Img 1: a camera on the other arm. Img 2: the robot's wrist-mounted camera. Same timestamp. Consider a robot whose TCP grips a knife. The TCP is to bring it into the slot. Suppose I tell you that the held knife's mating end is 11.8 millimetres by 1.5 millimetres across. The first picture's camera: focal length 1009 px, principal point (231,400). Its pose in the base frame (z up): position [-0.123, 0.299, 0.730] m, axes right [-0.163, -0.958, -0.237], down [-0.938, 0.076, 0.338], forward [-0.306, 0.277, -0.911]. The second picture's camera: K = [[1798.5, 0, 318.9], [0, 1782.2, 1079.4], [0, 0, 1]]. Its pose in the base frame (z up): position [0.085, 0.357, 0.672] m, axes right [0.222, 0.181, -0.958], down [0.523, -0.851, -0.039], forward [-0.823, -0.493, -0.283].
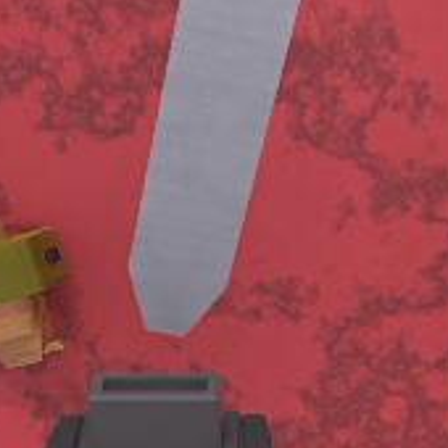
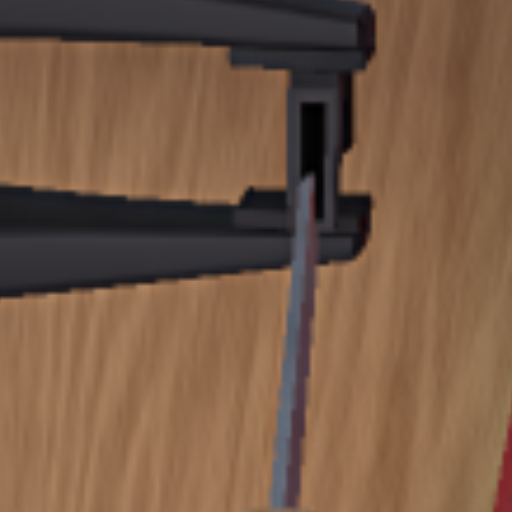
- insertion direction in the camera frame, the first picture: [0.02, 0.84, 0.54]
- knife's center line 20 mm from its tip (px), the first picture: (198,182)
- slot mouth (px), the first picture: (155,384)
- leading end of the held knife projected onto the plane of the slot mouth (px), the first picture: (168,383)
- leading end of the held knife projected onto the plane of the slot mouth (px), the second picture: (313,177)
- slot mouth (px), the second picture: (312,162)
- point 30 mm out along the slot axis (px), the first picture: (139,156)
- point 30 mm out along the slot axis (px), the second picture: (303,235)
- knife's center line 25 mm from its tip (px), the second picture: (301,312)
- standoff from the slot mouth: 7.6 mm
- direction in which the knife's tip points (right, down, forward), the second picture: [0.04, -0.82, 0.57]
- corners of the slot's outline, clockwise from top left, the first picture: (104,377), (208,377), (207,390), (100,391)
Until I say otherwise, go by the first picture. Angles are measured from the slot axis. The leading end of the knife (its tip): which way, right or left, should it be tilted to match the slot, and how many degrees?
Right, 14°
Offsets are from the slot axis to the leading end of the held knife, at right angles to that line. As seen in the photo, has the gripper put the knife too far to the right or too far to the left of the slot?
It has put it too far to the right.
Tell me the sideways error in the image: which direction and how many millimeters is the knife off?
Right, 1.7 mm
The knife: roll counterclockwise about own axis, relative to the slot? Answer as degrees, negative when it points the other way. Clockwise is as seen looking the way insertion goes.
2
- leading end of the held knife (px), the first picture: (164,331)
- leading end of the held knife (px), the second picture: (311,194)
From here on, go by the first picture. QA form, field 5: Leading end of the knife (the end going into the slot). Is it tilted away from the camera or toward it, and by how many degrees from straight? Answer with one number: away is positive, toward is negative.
2°
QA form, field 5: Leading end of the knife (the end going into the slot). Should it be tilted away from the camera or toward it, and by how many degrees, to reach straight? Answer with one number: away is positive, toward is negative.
-2°
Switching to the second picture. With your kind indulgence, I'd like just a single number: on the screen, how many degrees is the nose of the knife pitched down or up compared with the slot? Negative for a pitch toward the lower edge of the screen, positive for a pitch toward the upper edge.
+14°
